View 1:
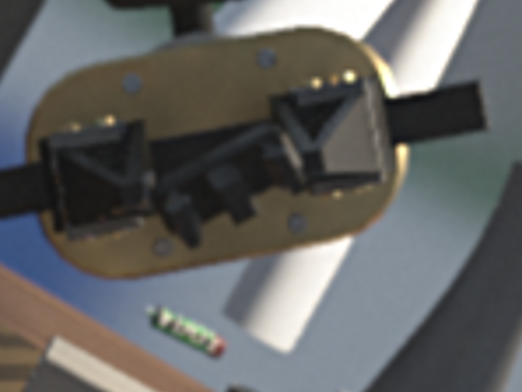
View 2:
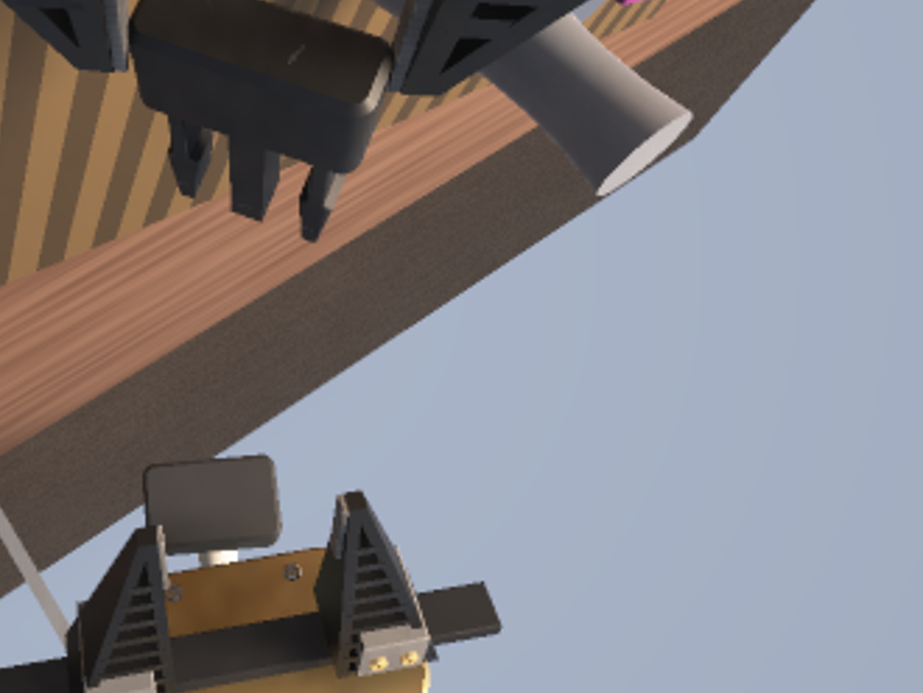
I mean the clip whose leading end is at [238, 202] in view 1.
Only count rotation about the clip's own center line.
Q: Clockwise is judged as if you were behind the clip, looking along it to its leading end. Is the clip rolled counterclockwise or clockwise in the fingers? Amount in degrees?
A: 17° clockwise
